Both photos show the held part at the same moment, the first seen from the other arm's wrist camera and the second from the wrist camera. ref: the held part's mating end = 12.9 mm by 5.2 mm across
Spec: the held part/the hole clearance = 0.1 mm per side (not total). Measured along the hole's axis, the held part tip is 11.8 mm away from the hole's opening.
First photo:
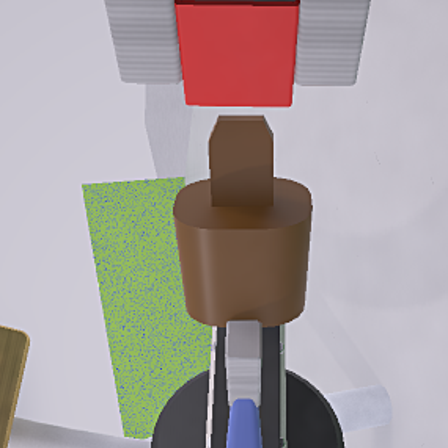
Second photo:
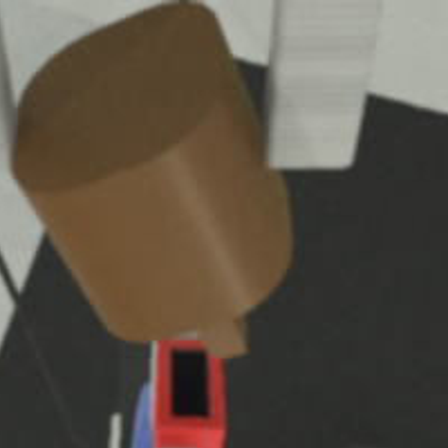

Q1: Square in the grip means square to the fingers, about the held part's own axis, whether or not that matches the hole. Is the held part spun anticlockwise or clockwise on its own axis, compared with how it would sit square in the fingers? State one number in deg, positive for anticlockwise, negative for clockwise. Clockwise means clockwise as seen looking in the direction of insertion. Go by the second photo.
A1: 0
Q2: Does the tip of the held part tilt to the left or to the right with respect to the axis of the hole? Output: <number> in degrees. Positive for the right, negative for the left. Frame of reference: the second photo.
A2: 25
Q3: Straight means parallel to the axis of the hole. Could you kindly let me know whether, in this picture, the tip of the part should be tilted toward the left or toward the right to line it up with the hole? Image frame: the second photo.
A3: The tip should be tilted toward the left.
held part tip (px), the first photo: (240, 117)
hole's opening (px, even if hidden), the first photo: (239, 87)
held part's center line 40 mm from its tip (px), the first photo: (245, 291)
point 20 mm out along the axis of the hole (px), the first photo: (240, 169)
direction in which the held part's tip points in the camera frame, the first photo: [-0.02, -0.79, -0.61]
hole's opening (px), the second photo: (190, 382)
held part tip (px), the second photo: (233, 333)
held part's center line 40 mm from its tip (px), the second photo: (117, 102)
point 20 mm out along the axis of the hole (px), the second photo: (199, 292)
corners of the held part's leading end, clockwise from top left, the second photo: (221, 314), (244, 307), (246, 352), (223, 359)
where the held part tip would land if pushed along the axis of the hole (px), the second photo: (225, 383)
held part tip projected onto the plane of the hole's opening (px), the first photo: (240, 65)
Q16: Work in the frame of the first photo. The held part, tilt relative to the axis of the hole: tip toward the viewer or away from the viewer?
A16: away
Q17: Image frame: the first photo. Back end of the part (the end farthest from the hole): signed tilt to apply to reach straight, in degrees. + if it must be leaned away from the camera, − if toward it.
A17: 25°
